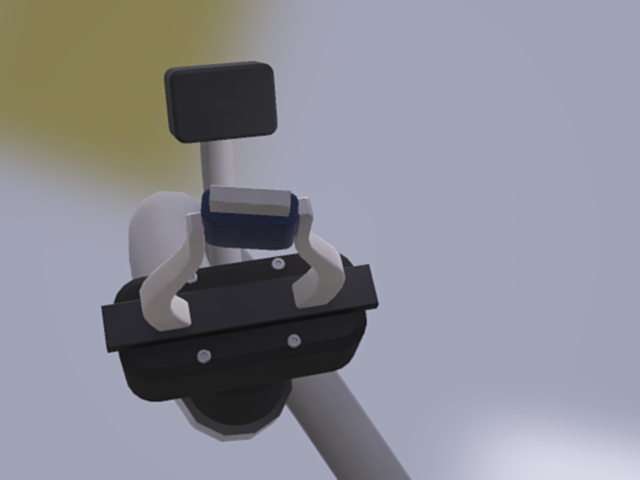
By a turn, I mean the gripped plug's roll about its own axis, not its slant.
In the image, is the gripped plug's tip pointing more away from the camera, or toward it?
Toward
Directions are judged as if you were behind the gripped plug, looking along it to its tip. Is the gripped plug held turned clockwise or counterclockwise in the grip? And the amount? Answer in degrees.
13.3° counterclockwise
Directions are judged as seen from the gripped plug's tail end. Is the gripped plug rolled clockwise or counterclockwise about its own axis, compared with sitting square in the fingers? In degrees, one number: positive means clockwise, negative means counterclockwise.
-13.3
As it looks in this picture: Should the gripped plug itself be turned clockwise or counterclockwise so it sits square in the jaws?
Counterclockwise
